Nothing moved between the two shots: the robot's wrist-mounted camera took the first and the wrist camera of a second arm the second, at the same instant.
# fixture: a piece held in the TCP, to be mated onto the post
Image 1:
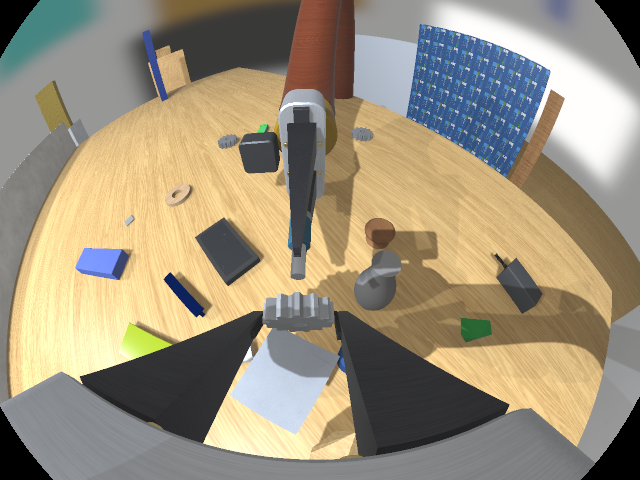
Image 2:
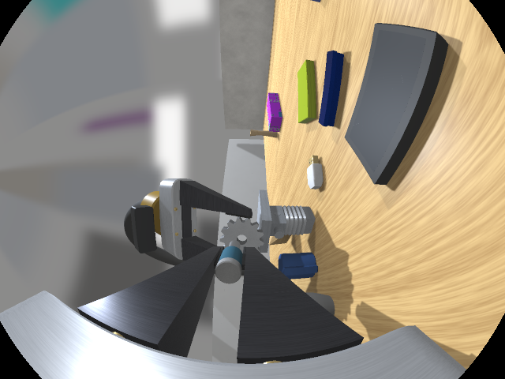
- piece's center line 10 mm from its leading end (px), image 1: x=298, y=320

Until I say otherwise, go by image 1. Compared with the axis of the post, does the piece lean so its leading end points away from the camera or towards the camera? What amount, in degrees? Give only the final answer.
0°

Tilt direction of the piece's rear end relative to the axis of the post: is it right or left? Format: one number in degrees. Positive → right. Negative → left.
2

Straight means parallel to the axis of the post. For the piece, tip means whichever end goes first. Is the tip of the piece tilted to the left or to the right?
The tip is tilted to the left.
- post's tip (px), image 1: x=297, y=276
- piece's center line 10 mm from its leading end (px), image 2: x=242, y=237
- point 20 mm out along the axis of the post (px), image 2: x=236, y=238
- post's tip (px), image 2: x=234, y=245
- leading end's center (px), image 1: x=298, y=304
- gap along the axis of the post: 16.1 mm

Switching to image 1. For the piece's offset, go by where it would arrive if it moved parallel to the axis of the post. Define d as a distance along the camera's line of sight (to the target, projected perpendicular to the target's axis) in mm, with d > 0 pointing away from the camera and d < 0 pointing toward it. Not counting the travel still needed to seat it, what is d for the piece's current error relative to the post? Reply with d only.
4.9

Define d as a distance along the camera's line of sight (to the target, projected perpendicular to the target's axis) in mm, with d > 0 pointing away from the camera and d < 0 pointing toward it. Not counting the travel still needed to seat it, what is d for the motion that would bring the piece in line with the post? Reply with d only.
-4.9
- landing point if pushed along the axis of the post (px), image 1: x=299, y=280
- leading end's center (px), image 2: x=241, y=239
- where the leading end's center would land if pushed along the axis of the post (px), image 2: x=240, y=245
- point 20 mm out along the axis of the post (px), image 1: x=296, y=308

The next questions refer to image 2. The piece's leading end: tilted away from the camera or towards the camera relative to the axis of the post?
towards
